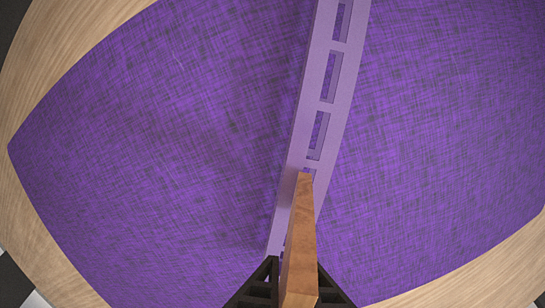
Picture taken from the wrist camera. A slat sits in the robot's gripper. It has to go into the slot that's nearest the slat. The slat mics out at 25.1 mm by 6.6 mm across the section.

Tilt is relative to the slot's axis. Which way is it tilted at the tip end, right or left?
right
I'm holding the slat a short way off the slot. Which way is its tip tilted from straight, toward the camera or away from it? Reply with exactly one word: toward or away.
away
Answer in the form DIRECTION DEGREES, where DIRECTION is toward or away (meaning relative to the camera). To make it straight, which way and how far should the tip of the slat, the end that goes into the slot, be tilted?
toward 8.3
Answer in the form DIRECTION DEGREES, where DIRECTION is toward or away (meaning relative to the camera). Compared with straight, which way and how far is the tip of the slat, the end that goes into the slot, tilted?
away 8.3
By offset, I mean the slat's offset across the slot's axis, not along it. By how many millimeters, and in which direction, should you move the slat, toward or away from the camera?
1 mm toward the camera
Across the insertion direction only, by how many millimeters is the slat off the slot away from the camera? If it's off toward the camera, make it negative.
+1 mm
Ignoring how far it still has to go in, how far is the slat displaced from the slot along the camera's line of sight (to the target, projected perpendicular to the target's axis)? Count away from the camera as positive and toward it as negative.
+1 mm
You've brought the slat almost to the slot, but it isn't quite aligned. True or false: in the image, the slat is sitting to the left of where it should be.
True
